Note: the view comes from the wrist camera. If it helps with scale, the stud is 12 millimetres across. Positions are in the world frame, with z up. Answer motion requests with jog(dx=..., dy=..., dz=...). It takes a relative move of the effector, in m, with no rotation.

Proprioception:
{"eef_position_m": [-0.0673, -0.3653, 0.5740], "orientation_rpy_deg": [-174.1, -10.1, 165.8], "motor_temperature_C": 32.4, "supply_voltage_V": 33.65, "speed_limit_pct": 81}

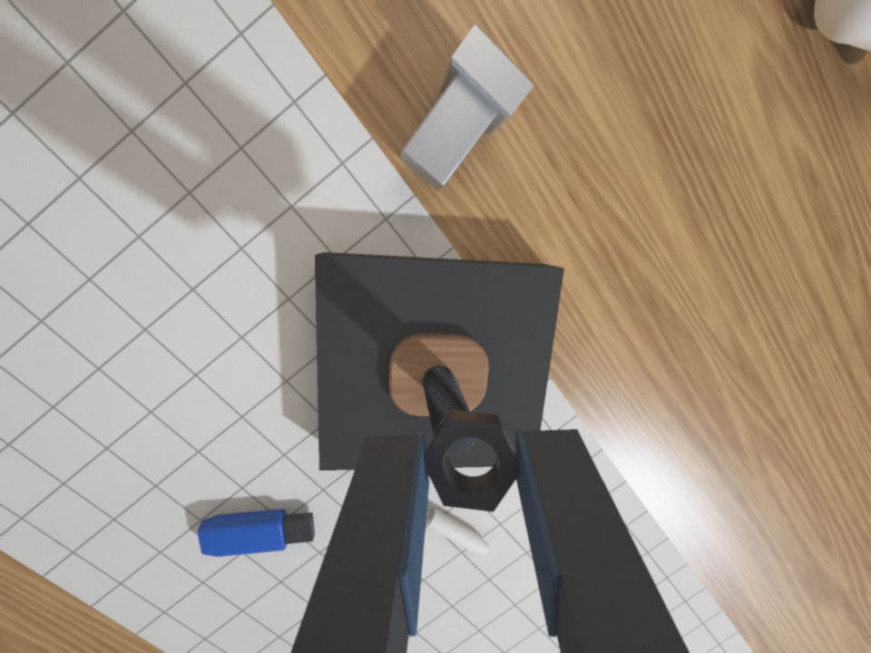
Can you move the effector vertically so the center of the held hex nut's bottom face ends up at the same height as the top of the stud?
jog(dx=0.0000, dy=0.0000, dz=-0.0056)

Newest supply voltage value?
33.65 V
